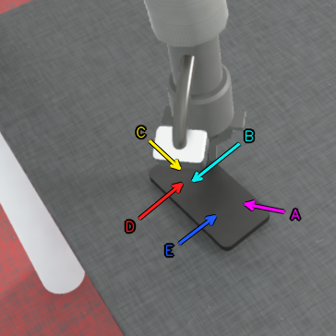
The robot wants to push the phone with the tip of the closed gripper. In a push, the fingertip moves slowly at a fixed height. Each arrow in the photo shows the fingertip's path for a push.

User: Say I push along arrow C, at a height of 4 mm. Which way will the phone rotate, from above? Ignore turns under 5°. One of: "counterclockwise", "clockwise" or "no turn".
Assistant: no turn
